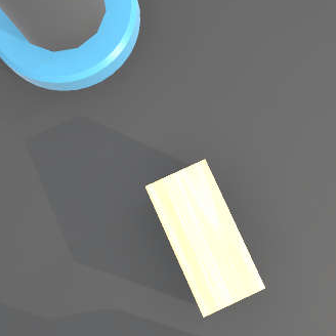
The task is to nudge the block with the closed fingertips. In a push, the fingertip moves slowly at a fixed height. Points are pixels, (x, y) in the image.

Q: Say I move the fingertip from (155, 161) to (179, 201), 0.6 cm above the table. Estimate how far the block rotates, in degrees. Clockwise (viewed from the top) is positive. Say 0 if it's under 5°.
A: 0
